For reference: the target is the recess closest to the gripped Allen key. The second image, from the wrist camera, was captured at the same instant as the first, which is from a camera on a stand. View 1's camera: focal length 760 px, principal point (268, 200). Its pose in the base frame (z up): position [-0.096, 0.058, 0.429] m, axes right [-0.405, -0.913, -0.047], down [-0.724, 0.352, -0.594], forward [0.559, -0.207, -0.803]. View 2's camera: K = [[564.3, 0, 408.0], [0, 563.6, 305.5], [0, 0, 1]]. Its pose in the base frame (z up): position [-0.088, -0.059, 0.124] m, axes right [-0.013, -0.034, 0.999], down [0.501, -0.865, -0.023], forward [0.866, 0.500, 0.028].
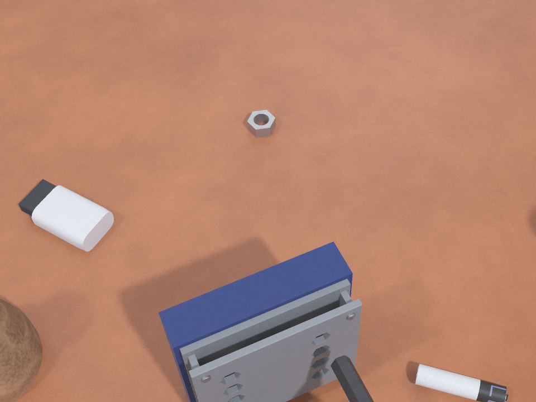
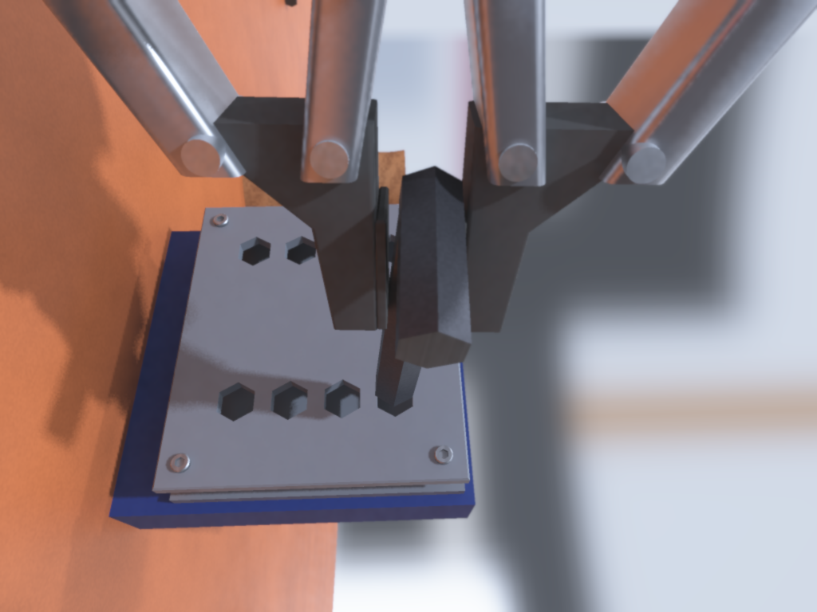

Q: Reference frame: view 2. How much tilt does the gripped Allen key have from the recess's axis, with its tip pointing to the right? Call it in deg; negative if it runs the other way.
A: -5
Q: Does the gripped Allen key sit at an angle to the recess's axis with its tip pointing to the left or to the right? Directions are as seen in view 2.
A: Left
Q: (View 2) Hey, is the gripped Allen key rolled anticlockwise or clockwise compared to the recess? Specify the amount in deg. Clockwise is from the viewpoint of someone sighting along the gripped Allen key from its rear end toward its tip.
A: Clockwise, 3°
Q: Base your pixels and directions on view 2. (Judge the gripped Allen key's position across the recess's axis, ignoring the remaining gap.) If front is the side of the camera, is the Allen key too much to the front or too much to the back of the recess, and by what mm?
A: Too much to the front, 3 mm.
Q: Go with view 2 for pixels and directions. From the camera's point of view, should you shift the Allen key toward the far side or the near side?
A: The far side
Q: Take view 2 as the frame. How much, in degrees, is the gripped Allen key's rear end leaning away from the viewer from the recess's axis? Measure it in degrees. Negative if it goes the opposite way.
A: 1
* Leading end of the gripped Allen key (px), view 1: (339, 361)
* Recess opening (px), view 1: (321, 339)
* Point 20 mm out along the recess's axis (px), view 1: (342, 377)
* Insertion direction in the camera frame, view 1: [-0.41, -0.72, 0.56]
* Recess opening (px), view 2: (394, 397)
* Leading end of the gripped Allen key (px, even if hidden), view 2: (393, 387)
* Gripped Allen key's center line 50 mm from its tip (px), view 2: (424, 243)
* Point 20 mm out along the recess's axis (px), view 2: (394, 361)
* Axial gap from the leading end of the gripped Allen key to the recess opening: 13 mm
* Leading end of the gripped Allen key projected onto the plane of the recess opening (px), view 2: (394, 407)
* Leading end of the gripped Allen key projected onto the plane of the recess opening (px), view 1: (326, 336)
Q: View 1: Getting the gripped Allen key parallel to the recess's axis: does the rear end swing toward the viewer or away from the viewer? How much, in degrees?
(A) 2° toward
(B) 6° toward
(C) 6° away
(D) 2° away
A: C
